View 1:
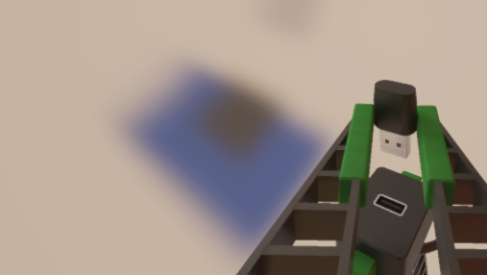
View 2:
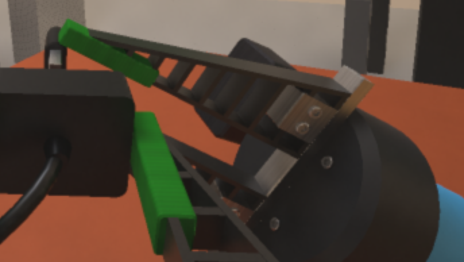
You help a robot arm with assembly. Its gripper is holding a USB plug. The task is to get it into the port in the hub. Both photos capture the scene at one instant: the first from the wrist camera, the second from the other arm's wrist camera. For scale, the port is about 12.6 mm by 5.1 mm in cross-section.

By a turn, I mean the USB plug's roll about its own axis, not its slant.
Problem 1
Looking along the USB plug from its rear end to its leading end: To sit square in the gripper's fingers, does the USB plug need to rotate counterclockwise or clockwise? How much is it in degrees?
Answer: 26 degrees counterclockwise
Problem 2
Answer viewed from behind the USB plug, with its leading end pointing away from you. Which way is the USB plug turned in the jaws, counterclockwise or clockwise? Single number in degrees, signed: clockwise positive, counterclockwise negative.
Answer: 26
